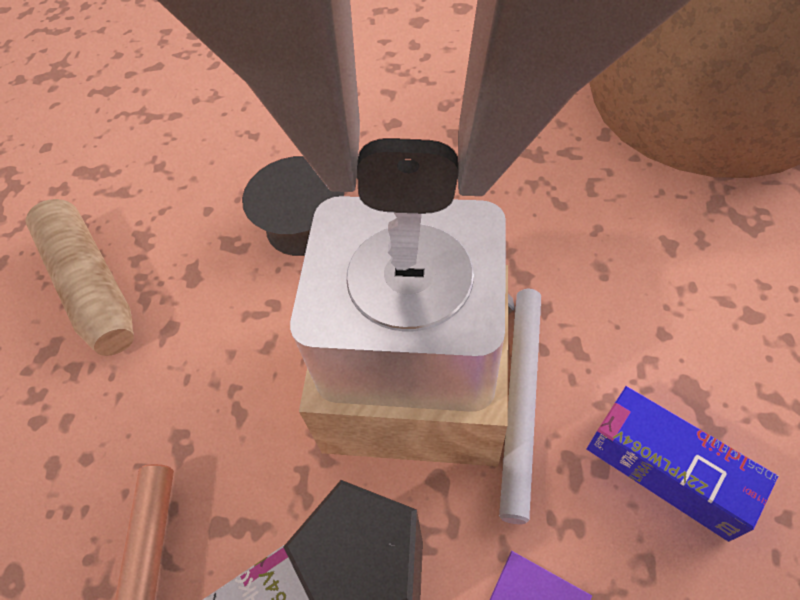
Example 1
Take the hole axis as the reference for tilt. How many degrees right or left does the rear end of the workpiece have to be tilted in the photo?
5° left.
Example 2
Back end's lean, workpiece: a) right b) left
a
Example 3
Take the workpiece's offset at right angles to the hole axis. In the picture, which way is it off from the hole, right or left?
left
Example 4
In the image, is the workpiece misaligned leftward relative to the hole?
Yes
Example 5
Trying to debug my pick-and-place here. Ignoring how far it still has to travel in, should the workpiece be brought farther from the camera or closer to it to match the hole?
Farther
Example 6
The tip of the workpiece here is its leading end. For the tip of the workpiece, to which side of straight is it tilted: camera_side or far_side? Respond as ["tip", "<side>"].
["tip", "far_side"]
